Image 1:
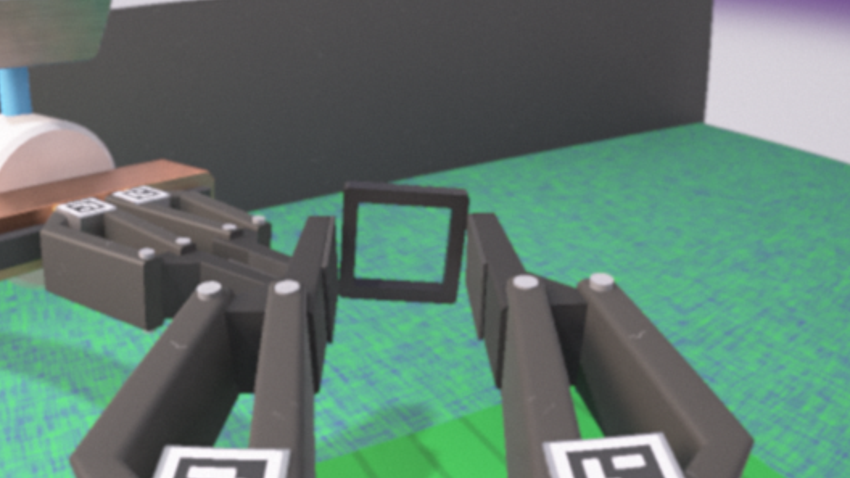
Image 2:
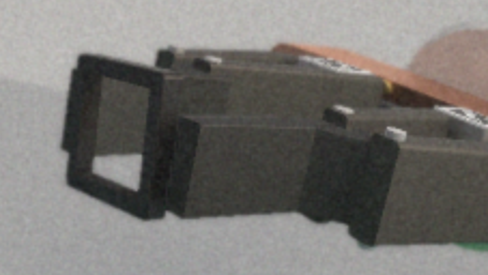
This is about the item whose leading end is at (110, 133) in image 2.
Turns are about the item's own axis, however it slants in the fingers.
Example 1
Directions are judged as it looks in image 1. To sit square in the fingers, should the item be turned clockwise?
No
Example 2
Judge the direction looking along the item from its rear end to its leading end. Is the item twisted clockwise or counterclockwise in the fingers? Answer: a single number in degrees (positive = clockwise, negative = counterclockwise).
5
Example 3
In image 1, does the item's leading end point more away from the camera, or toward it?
Away
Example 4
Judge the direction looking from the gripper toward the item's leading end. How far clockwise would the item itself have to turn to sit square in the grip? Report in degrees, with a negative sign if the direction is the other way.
-5
